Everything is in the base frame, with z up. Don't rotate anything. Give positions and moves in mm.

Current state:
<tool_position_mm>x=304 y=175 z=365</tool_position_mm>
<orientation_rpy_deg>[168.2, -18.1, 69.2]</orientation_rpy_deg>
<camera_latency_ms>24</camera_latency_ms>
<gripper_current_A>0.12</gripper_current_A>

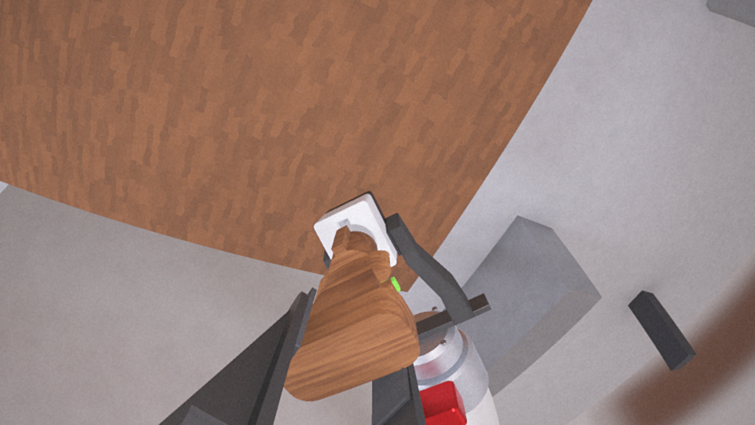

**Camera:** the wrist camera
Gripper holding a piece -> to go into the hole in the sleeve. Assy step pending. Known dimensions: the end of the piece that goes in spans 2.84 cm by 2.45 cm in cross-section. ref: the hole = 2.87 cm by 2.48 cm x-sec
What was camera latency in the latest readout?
24 ms
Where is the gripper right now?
x=304 y=175 z=365
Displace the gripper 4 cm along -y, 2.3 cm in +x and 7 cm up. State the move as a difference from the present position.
x=23 y=-40 z=70
